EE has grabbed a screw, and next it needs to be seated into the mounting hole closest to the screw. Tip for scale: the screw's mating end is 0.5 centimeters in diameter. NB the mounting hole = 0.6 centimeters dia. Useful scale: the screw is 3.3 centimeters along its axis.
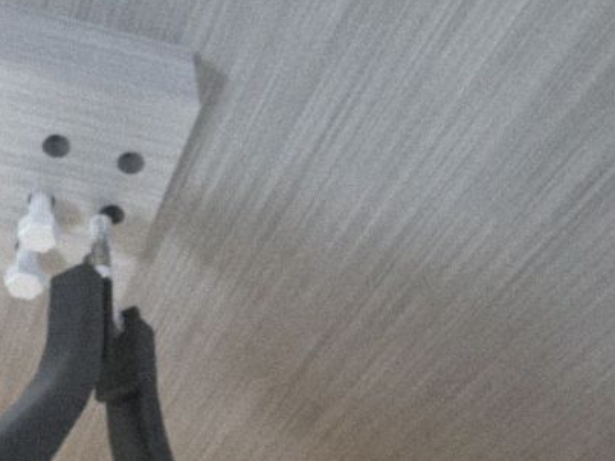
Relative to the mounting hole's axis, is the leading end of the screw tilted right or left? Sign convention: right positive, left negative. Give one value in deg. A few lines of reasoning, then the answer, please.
Leading end at (101, 222)
10 mm back along its center line: (101, 252)
If it were straight, that would be at (101, 252)
The difference has a component of 0.0 px left
At about 4.56 px/mm, that's 0.0 / 4.56 = 0.0 mm
Its rear end leans asin(0.0 / 10) = 0° that way
Answer: 0
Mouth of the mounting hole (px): (111, 215)
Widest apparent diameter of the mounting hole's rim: 27 px
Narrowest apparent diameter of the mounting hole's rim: 20 px
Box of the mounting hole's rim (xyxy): [98, 204, 124, 225]
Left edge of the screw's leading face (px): (90, 222)
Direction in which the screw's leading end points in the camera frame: [0.00, -0.71, 0.70]
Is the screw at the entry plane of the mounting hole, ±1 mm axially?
Yes
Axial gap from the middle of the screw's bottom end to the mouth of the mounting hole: 0.1 mm
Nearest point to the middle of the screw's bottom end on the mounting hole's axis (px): (111, 215)
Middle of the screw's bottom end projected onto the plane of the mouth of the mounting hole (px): (101, 221)
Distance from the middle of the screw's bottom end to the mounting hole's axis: 3.1 mm
